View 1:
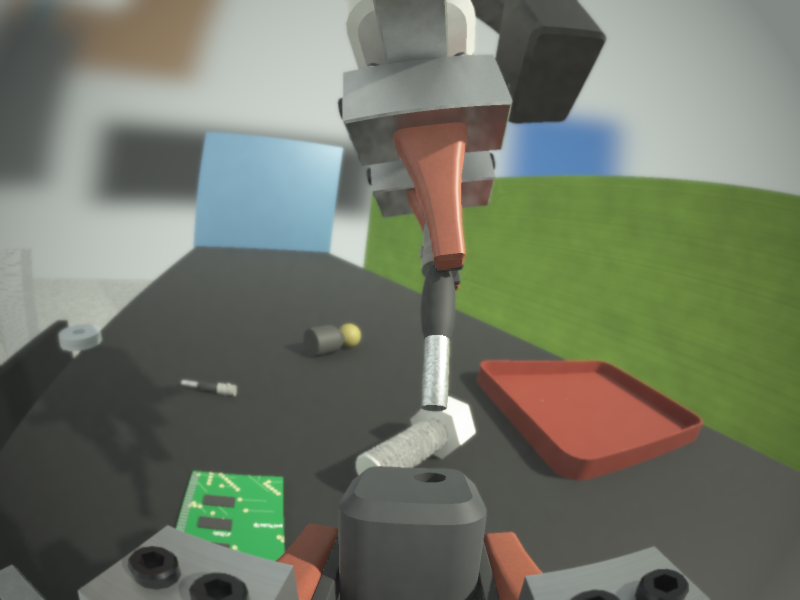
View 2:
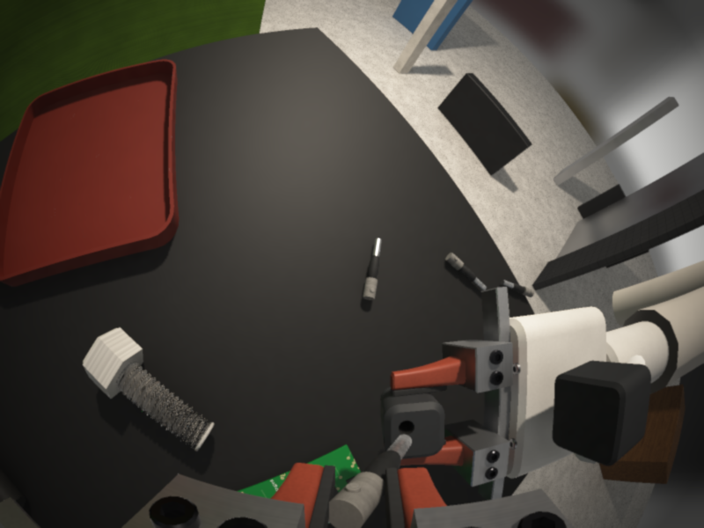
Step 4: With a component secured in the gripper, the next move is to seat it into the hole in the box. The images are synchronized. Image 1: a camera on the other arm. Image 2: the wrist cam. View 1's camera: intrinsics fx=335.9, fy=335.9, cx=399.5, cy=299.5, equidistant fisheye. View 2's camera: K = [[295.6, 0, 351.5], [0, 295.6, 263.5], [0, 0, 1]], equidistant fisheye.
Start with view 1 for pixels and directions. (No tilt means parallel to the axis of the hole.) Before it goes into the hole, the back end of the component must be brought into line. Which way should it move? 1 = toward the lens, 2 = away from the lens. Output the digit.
1

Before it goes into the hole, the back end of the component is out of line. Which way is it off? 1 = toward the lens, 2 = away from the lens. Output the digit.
2

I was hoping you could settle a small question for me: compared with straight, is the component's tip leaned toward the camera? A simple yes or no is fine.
Yes

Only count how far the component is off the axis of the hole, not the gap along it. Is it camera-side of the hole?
No.
